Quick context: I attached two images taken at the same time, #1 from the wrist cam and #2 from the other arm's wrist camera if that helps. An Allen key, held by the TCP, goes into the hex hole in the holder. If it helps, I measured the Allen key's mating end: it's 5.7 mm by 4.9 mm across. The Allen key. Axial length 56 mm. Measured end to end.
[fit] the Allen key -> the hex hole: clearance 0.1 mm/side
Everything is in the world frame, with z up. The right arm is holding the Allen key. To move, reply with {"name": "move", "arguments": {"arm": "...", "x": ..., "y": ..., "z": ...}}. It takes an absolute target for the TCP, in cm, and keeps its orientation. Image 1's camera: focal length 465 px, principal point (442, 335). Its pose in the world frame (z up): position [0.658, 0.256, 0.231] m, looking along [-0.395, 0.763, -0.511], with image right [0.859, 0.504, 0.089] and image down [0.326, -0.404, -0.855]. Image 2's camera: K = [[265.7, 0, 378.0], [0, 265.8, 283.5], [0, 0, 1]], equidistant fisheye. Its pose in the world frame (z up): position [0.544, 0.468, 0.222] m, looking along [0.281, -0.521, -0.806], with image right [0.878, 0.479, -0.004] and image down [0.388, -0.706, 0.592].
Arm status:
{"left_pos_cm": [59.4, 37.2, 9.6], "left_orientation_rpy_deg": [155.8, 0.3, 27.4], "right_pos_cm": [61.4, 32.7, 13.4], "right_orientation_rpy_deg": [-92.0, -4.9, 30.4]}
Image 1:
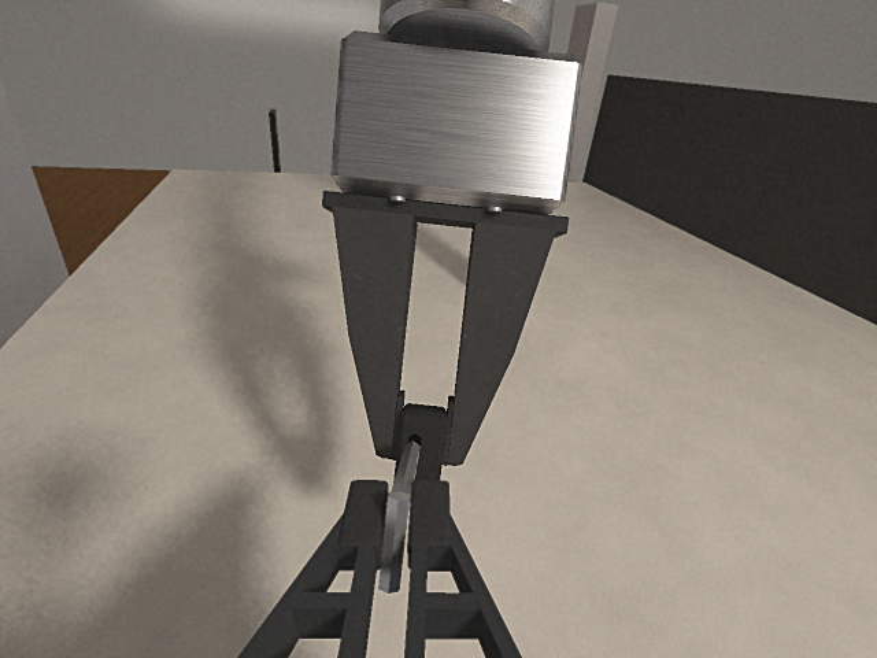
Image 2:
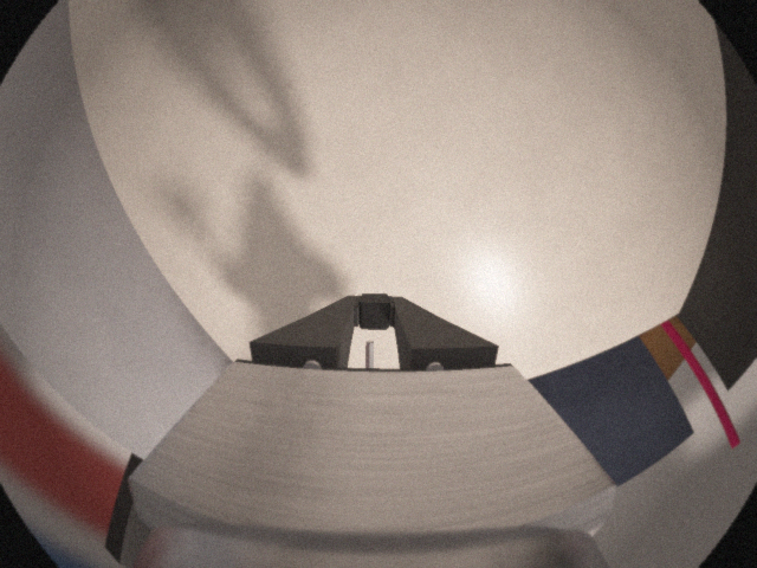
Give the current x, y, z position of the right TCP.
[61.4, 32.7, 13.4]
